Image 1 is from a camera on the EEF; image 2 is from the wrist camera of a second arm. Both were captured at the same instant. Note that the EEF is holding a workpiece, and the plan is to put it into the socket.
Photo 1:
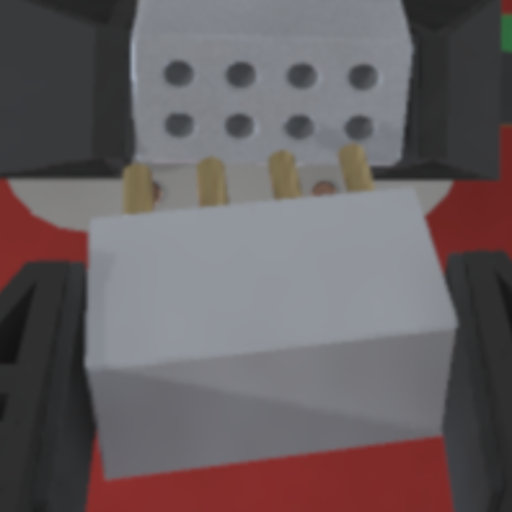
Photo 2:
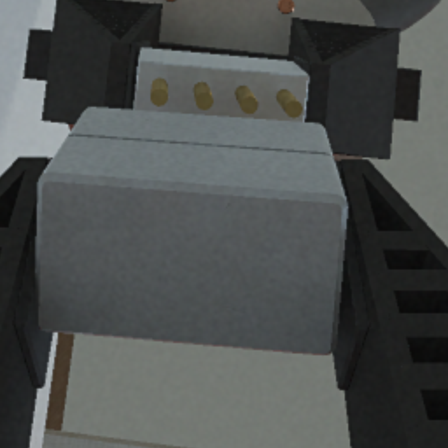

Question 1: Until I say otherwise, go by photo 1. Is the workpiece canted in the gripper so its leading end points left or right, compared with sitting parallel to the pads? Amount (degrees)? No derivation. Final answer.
6 degrees left
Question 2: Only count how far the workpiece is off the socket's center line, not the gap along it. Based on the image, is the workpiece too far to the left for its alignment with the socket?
Yes
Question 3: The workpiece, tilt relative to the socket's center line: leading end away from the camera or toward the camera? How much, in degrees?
7 degrees toward
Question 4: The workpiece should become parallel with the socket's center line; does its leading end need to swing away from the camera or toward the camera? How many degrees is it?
7 degrees away
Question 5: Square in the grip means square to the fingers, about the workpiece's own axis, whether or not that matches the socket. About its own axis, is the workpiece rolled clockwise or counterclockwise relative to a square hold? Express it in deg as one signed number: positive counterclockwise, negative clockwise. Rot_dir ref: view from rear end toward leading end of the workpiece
0
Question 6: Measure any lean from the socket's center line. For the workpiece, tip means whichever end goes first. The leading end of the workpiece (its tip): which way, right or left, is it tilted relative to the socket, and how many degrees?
Left, 6°
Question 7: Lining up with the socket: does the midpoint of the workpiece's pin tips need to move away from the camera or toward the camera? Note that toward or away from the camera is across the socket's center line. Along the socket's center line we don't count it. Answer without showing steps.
away
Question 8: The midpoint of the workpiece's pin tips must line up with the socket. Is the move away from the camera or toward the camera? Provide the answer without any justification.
away
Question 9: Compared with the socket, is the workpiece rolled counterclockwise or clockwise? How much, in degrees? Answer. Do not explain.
3 degrees counterclockwise
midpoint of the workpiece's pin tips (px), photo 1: (246, 189)
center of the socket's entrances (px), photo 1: (270, 103)
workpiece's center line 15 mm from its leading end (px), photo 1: (261, 293)
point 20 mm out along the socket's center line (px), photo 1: (272, 199)
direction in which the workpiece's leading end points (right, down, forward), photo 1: [-0.15, -0.56, 0.81]
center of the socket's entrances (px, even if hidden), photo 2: (200, 178)
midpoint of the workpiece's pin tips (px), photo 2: (224, 125)
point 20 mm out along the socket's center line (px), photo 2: (207, 129)
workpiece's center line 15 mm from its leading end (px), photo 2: (218, 106)
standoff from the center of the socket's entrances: 19.7 mm
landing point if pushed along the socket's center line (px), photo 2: (220, 173)
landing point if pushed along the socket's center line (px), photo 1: (248, 96)
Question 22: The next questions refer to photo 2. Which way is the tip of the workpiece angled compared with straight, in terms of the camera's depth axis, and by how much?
Toward the camera, 7°
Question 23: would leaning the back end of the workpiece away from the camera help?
no
